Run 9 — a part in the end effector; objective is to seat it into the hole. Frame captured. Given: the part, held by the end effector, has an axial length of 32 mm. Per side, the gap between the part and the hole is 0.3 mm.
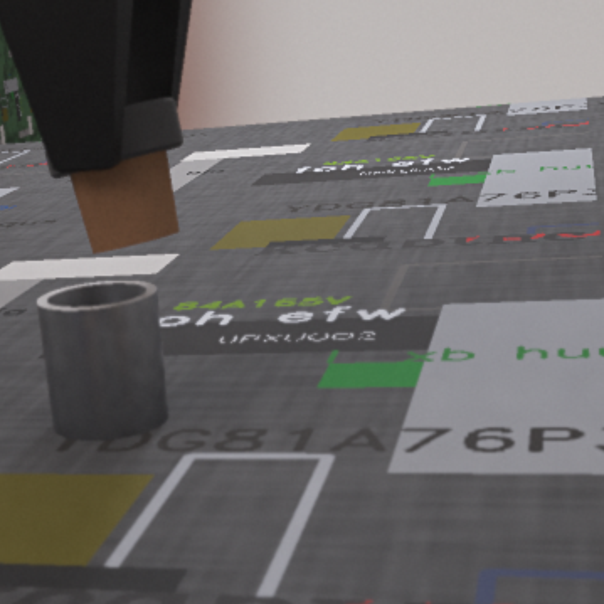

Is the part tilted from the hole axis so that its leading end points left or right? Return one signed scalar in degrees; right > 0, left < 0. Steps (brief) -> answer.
Leading end at x=136, y=242
10 mm back along its center line: x=127, y=203
If it were straight, that would be at x=132, y=202
The difference has a component of 5.1 px left
At about 3.91 px/mm, that's 5.1 / 3.91 = 1.3 mm
Its rear end leans asin(1.3 / 10) = 7° that way, so its leading end points right
=> 7
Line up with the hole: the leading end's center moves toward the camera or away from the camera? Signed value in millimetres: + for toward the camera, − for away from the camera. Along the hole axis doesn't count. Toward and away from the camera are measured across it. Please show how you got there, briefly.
Leading end at x=136, y=242, hole at x=96, y=294
Gap along the axis ≈ 9.5 mm
Pushed straight in, it lands at x=139, y=279
Its miss has a component of 10.7 px away from the camera
Scale that way ≈ 0.83 px/mm
Offset = 10.7 / 0.83 = 12.9 mm
=> 12.9
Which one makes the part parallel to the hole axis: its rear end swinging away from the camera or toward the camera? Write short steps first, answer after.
If it were straight, the part would be seen about 80° from end-on
It's seen about 87° from end-on
Its rear end leans 87 - 80 = 7° away from the camera, so its leading end points toward the camera
=> Toward
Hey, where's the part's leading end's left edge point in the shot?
x=93, y=253
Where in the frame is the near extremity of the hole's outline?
x=97, y=306
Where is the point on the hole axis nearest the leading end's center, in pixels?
x=92, y=257
